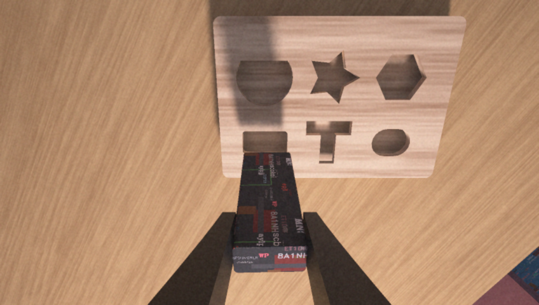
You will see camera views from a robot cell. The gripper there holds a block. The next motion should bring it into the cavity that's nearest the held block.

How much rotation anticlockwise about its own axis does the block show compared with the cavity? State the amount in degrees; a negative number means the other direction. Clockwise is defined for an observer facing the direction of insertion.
0
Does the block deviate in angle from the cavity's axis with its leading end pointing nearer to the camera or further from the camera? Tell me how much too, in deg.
9 deg nearer
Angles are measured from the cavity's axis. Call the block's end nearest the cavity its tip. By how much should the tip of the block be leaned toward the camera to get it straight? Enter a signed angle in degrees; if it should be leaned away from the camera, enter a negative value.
-9°
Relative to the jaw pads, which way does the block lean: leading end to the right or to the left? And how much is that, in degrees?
1 deg left
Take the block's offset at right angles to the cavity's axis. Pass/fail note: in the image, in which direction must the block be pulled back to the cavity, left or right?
Left
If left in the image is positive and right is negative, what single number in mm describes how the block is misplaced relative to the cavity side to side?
-2 mm
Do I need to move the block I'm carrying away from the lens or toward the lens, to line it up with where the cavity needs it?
I need to move it toward the lens.
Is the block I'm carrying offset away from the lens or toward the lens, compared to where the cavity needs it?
It's offset away from the lens.
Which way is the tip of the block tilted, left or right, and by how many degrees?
Left, 2 degrees
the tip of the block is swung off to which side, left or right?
left
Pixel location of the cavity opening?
[264, 142]
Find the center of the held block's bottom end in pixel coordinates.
[267, 162]
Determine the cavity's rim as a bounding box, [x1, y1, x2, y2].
[242, 131, 287, 154]
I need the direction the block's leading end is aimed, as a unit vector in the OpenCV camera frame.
[-0.02, -0.48, 0.87]
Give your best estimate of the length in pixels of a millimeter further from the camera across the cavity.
1.3
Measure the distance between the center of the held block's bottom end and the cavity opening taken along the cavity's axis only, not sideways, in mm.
16
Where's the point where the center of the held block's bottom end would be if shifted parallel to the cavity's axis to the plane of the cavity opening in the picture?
[267, 154]
